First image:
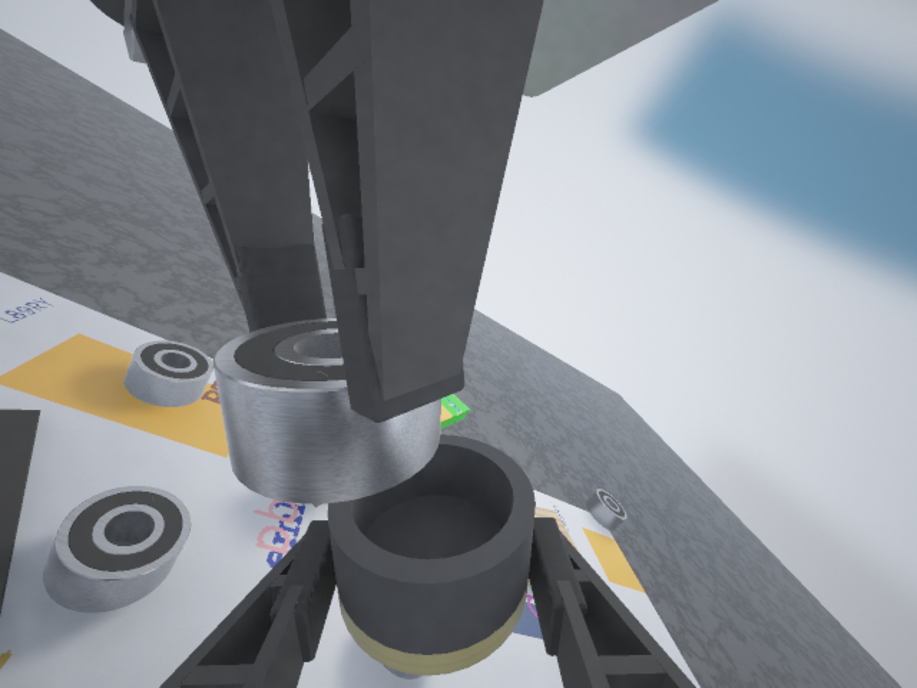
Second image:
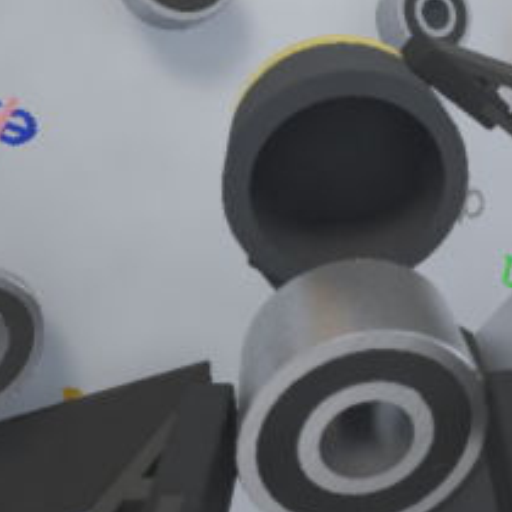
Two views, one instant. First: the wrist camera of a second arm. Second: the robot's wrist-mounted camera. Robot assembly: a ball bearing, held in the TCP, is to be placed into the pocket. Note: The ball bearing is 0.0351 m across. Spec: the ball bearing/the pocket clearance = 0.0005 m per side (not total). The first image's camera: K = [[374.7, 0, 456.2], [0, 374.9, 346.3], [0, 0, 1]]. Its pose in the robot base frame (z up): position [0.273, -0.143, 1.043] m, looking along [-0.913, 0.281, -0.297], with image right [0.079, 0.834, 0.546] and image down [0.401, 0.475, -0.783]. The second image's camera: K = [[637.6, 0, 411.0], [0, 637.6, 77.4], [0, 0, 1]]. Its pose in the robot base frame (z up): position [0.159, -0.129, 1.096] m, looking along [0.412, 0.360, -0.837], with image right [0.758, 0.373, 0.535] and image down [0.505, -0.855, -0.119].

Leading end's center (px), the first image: [342, 434]
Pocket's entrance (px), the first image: [433, 490]
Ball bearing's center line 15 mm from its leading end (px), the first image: [338, 356]
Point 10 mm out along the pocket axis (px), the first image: [432, 452]
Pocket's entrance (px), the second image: [349, 187]
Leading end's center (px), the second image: [351, 354]
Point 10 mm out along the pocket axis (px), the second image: [356, 215]
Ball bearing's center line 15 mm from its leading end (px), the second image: [365, 428]
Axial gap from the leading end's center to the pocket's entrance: 2.13 cm
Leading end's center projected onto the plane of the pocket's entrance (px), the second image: [339, 274]
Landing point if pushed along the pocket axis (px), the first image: [352, 526]

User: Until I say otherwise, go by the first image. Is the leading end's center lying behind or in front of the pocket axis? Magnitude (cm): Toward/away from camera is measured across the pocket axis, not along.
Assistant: In front, 0.75 cm

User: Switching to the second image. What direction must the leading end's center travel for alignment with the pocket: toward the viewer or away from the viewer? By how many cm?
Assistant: Toward, 1.81 cm

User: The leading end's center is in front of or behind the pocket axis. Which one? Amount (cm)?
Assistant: Behind, 1.81 cm
